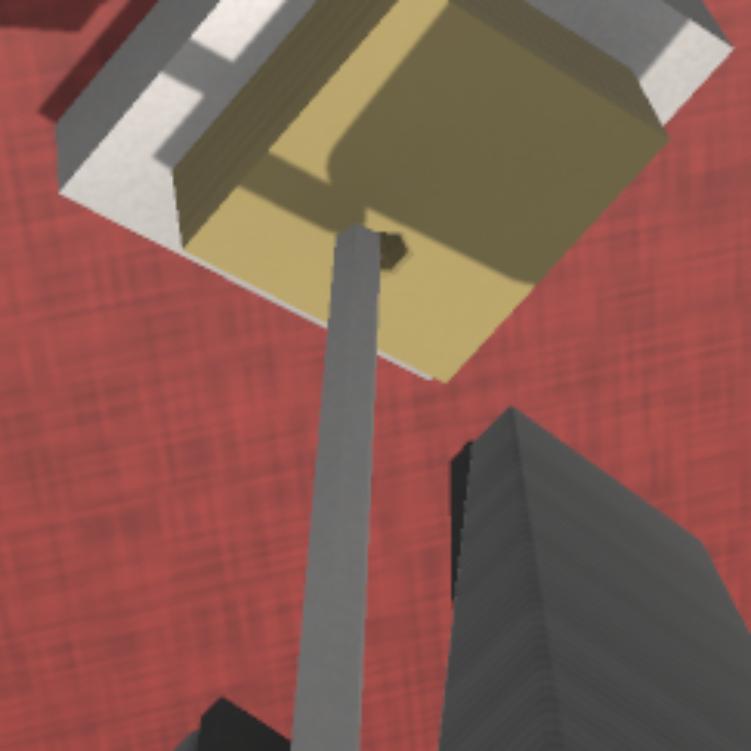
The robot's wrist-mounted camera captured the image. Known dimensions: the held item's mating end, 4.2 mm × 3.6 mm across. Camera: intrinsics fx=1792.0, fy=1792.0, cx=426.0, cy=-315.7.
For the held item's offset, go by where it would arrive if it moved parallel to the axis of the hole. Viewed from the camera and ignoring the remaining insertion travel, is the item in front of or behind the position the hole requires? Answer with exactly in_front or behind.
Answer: in_front
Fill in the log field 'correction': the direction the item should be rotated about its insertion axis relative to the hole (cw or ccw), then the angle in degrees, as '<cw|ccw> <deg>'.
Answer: ccw 17
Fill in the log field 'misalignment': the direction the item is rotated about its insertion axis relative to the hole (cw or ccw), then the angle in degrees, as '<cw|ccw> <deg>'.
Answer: cw 17
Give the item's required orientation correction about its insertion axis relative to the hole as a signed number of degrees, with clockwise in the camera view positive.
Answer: -17°
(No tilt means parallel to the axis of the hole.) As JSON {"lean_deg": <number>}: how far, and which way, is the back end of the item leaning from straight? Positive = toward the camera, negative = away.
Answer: {"lean_deg": 10}
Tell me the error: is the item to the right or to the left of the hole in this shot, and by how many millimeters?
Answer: To the left, 1.8 millimeters
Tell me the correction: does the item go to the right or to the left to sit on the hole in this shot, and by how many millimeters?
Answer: To the right, 1.8 millimeters
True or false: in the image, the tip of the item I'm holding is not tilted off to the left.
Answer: True
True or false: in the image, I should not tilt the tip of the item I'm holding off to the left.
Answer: False
